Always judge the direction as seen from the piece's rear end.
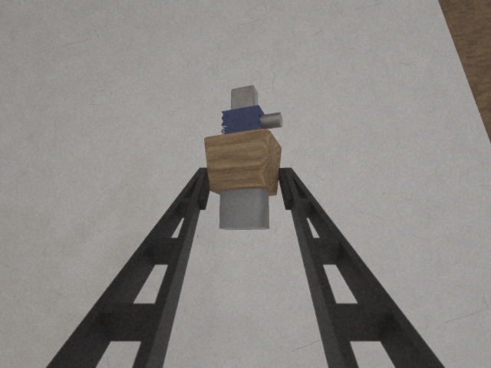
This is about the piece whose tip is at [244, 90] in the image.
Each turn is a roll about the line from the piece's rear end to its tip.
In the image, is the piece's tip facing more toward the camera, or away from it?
Away
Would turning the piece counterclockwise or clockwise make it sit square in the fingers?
Clockwise
